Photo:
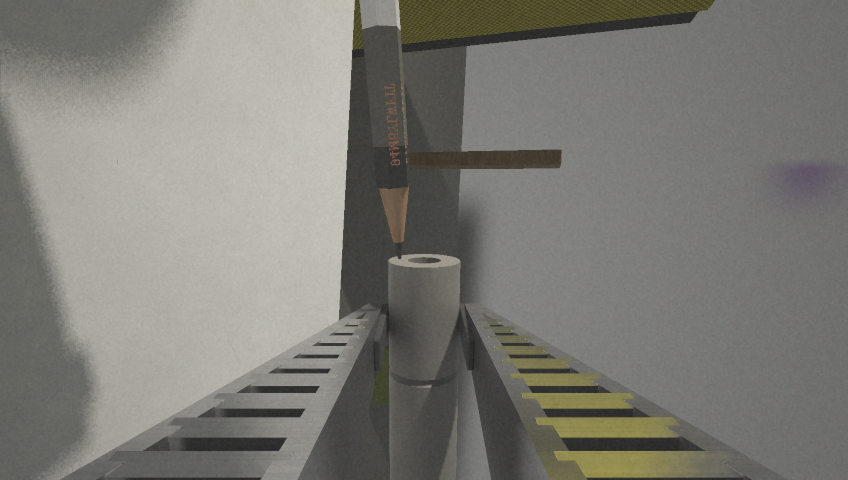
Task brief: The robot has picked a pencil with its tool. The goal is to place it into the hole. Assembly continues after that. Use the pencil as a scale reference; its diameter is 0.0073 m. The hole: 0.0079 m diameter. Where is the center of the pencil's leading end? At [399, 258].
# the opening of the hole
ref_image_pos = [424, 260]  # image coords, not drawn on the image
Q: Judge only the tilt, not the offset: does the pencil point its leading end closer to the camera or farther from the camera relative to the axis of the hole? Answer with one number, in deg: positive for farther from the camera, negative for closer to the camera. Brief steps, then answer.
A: If it were straight, the pencil would be seen about 79° from end-on
It's seen about 70° from end-on
Its back end leans 79 - 70 = 9° closer to the camera, so its leading end points farther from the camera
=> 9
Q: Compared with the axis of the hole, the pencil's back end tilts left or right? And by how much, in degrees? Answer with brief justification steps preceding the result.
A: Leading end at [399, 258]
30 mm back along its center line: [388, 113]
If it were straight, that would be at [399, 116]
The difference has a component of 9.7 px left
At about 4.99 px/mm, that's 9.7 / 4.99 = 1.9 mm
Its back end leans asin(1.9 / 30) = 4° that way, so its leading end points right
=> left, 4 degrees
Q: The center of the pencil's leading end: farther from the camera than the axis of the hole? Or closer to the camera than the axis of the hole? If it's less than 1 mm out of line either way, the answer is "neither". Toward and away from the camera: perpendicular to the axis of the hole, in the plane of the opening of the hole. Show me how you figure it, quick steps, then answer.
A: Leading end at [399, 258], hole at [424, 260]
Gap along the axis ≈ 1.8 mm
Pushed straight in, it lands at [399, 266]
Its miss has a component of 6.3 px closer to the camera
Scale that way ≈ 0.86 px/mm
Offset = 6.3 / 0.86 = 7.3 mm
=> closer
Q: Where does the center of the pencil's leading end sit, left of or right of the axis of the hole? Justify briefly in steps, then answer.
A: Leading end at [399, 258], hole at [424, 260]
Gap along the axis ≈ 1.8 mm
Pushed straight in, it lands at [399, 266]
Its miss has a component of 24.7 px left
Scale that way ≈ 4.37 px/mm
Offset = 24.7 / 4.37 = 5.7 mm
=> left
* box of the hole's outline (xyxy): [407, 257, 440, 263]
